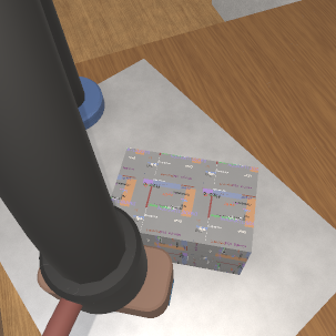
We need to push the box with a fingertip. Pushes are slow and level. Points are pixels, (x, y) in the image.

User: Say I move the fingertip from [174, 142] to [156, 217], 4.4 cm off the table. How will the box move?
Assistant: It slides, and turns counterclockwise by about 35° (seen from above).
